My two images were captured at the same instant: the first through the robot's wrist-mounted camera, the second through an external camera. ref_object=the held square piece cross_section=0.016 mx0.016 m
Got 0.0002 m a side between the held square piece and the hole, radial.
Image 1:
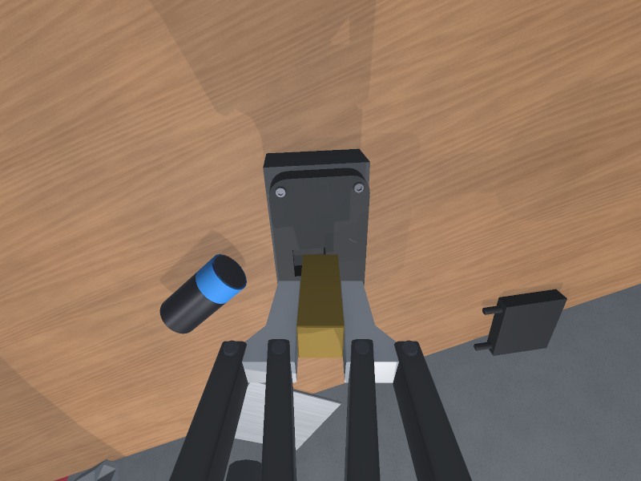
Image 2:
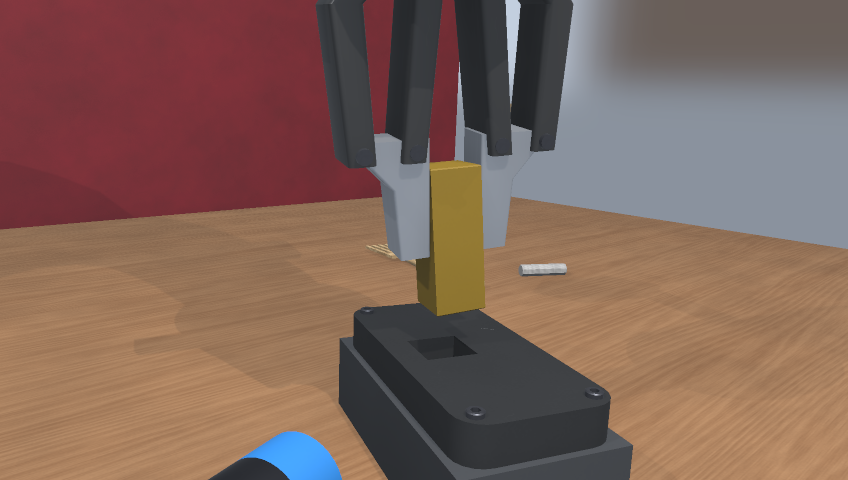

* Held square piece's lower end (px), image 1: (320, 268)
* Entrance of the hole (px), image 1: (309, 262)
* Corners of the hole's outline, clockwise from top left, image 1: (292, 250), (325, 247), (325, 274), (294, 276)
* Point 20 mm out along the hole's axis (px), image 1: (312, 287)
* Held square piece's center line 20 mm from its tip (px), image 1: (320, 296)
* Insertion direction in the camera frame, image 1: [-0.09, -0.51, 0.86]
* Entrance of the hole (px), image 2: (441, 347)
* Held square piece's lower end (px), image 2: (450, 305)
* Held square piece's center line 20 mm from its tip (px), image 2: (448, 243)
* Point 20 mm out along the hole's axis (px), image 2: (444, 284)
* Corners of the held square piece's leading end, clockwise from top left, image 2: (417, 302), (463, 294), (485, 308), (437, 317)
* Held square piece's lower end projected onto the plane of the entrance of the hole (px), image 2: (449, 341)
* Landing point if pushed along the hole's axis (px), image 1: (318, 254)
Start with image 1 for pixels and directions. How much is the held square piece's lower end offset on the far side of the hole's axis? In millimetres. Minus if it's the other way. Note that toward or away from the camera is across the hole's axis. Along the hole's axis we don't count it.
-4
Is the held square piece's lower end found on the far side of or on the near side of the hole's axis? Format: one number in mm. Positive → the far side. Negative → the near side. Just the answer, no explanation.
-4
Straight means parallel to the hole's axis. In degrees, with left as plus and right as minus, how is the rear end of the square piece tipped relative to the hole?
+5°
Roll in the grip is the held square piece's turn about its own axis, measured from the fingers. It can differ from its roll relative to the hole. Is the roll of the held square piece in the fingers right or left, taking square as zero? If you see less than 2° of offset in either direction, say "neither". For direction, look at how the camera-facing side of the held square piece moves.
neither
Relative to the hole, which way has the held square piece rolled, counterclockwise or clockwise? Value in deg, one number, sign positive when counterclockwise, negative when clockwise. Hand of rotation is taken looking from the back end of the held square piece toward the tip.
-1
